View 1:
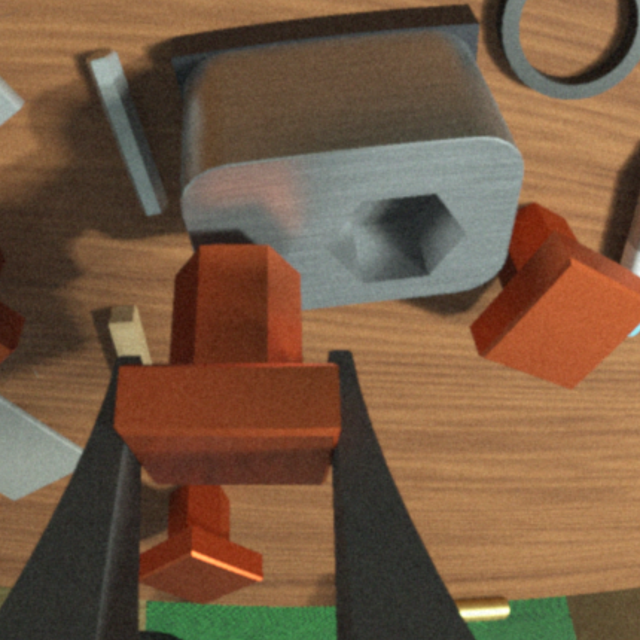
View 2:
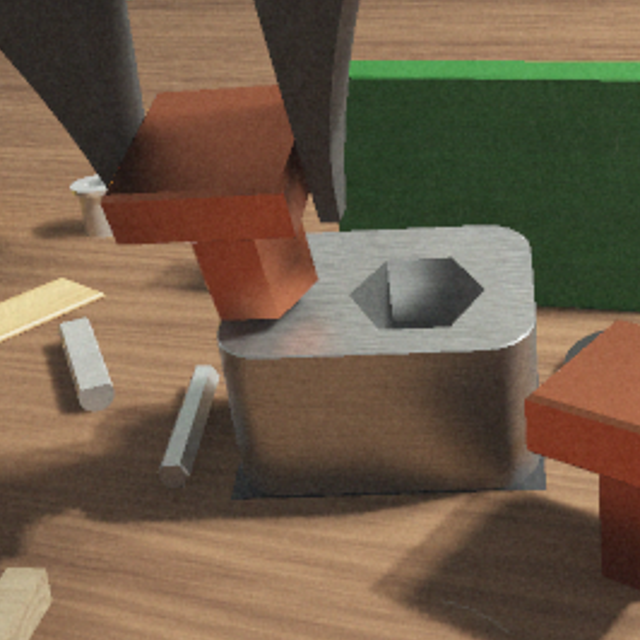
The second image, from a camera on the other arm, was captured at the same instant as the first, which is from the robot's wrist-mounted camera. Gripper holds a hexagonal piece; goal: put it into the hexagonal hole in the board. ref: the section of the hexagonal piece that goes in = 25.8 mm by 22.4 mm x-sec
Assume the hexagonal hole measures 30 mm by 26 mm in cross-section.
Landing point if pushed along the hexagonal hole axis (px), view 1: (236, 259)
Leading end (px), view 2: (261, 282)

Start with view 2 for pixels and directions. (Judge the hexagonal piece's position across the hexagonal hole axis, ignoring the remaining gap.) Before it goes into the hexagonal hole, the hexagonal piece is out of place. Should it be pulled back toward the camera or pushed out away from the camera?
Pulled back

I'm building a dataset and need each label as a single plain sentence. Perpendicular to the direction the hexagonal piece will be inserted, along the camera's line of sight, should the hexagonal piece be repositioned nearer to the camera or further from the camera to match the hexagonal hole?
It should be repositioned nearer to the camera.

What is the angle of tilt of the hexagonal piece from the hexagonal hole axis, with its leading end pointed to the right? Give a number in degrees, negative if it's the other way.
6

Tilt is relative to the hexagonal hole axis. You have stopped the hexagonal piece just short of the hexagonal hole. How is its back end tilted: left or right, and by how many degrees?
Left, 6°
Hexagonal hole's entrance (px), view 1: (397, 241)
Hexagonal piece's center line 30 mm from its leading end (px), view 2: (226, 174)
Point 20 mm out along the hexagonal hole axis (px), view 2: (409, 213)
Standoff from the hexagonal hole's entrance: 4 mm
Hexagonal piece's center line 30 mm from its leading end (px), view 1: (234, 413)

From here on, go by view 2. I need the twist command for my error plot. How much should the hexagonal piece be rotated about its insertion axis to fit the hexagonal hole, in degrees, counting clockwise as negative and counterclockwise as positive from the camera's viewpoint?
5°

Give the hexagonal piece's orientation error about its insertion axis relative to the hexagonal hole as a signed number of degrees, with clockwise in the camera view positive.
5°
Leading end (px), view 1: (237, 274)
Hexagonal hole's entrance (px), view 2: (416, 292)

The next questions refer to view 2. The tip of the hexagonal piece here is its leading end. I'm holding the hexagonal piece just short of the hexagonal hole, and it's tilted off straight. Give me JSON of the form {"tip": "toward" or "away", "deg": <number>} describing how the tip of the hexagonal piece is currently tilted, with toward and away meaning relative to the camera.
{"tip": "away", "deg": 7}
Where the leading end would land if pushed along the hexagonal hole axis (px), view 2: (264, 297)
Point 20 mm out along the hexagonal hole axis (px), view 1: (415, 319)
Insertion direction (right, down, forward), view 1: [-0.04, -0.81, 0.59]
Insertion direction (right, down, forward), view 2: [0.06, 0.88, 0.48]
